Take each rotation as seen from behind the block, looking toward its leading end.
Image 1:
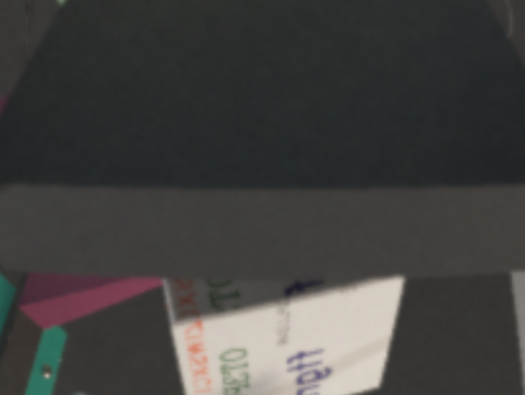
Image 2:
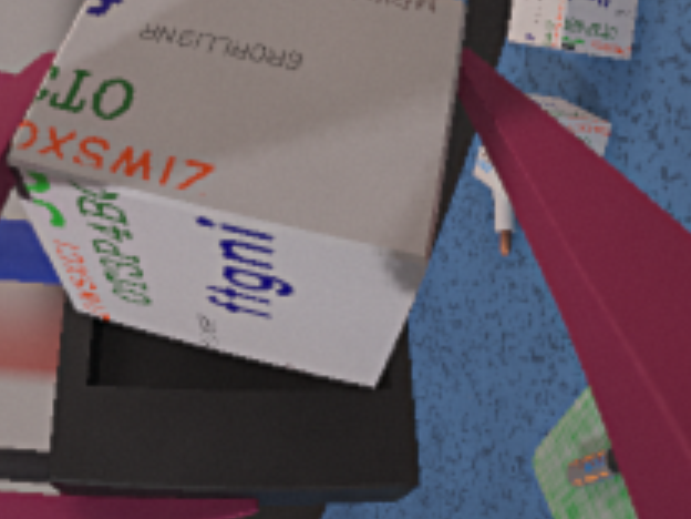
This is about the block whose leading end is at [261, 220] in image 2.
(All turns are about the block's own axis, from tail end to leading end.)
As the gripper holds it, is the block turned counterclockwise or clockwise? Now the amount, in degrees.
Clockwise, 15 deg

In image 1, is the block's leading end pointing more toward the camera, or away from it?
Toward
